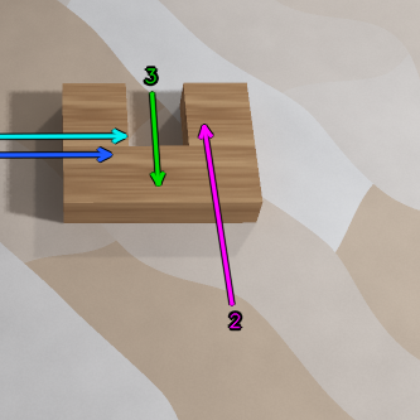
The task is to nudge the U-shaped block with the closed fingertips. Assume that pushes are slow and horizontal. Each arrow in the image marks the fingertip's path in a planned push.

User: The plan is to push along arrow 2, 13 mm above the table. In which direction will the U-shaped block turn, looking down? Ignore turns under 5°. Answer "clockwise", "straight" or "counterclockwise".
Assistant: counterclockwise

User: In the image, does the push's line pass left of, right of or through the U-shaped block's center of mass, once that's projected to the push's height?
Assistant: Right of it

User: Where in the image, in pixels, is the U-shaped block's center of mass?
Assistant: (157, 157)

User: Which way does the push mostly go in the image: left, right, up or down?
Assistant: up

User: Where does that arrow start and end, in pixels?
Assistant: From (232, 303) to (204, 126)
